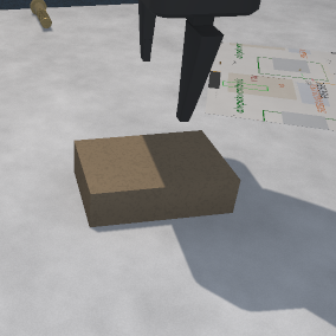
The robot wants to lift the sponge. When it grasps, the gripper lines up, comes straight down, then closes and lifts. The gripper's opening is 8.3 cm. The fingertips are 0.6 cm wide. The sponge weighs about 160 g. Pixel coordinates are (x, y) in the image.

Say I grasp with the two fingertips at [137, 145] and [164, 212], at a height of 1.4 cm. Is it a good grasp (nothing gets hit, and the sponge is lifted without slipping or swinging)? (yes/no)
yes
